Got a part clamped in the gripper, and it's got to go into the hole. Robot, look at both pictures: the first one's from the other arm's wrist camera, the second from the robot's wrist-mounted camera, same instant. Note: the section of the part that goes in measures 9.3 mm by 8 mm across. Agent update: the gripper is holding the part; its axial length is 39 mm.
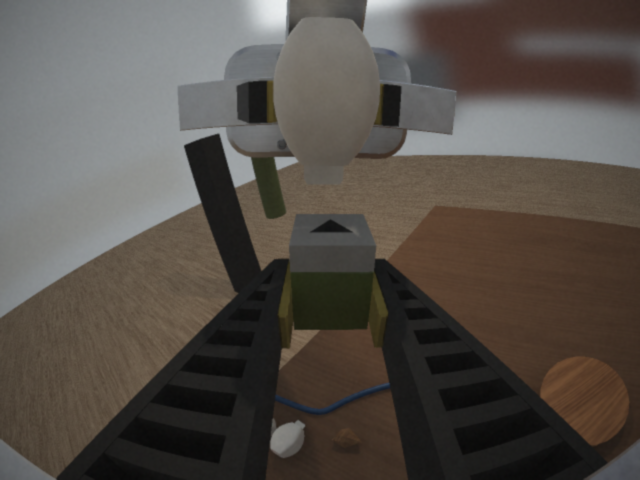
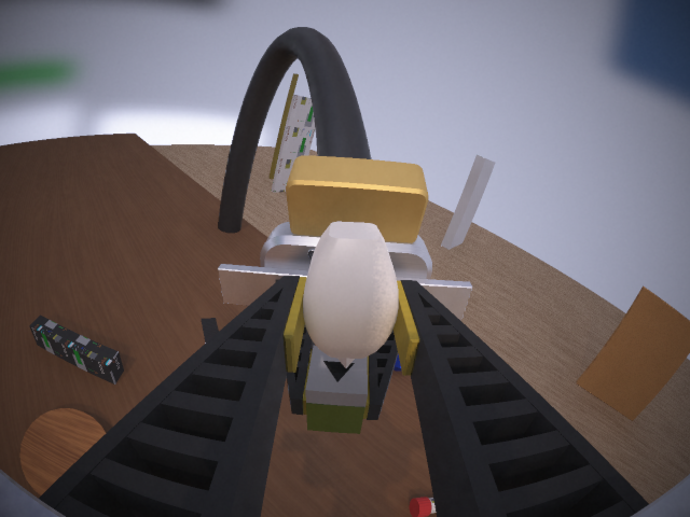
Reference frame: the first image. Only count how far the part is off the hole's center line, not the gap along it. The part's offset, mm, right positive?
-2.1 mm

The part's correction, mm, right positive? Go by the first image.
2.1 mm

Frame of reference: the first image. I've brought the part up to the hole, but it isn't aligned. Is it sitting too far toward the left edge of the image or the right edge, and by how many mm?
The left edge, 2.1 mm

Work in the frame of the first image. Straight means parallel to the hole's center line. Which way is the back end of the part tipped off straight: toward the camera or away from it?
The back end is tipped toward the camera.

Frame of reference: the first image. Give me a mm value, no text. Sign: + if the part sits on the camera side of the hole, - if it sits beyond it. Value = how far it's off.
-5.0

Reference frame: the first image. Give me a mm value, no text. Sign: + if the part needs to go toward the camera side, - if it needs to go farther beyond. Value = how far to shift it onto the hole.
5.0

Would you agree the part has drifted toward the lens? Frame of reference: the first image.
No
